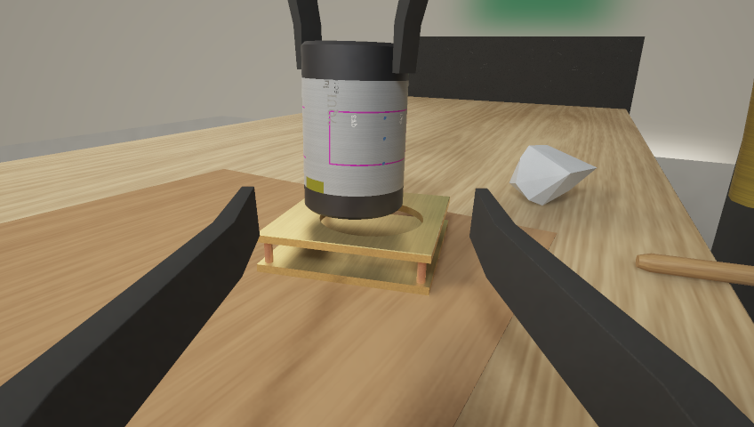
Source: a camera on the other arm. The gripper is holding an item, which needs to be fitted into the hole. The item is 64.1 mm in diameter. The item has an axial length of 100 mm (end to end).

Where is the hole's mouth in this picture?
(371, 216)

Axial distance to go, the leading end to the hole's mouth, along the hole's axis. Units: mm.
7.9 mm

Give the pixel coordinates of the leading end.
(353, 204)

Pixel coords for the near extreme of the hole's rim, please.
(372, 236)

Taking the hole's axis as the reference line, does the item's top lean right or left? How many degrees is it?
right, 0.4°

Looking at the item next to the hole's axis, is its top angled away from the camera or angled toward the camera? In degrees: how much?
away, 0.6°

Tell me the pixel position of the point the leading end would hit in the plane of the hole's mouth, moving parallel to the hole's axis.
(353, 215)

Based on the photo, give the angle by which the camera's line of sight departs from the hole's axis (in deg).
70.3°

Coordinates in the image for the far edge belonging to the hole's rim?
(370, 201)

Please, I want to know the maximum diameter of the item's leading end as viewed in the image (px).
91 px

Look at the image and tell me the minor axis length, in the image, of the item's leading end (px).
27 px

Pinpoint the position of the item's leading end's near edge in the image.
(352, 219)

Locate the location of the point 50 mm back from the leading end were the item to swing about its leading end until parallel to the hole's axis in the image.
(354, 128)

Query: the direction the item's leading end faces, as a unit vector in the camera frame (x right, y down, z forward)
[-0.03, 0.95, 0.31]
